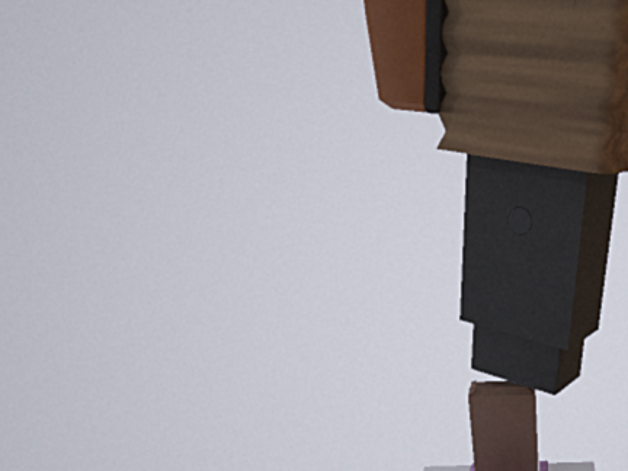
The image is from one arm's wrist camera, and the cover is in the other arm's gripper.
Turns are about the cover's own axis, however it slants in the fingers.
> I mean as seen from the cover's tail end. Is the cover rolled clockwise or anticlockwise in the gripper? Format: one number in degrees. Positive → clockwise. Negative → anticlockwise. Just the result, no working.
28
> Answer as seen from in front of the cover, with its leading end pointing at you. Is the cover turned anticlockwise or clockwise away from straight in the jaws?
Anticlockwise
